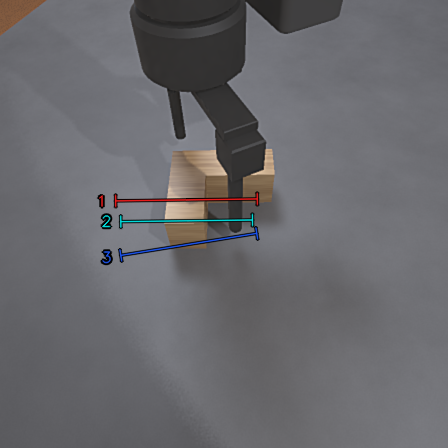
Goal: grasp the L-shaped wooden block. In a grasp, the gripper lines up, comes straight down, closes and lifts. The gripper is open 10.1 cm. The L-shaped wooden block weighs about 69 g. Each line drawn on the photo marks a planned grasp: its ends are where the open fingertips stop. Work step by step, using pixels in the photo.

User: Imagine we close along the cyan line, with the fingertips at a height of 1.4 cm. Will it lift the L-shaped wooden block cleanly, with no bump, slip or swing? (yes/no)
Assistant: Open fingertips: (120, 221) and (252, 220)
Way in: clear.
The fingers overlap it by 2.0 cm from their tips.
Width at the pads: 2.6 cm
Once gripped, the pads press on it head-on.
Weight: about 69 g
Center of mass: (211, 189), 3.4 cm horizontally from the middle of where it's gripped
The pads can hold that.
Answer: yes
